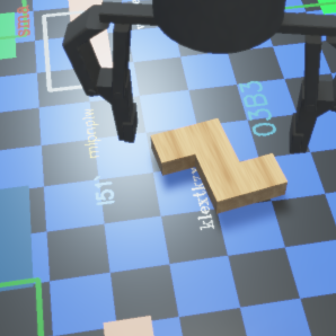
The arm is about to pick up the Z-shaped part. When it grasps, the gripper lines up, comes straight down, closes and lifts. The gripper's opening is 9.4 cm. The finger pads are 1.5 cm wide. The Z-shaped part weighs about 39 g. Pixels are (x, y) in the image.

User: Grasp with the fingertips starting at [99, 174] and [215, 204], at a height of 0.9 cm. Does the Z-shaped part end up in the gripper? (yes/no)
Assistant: no
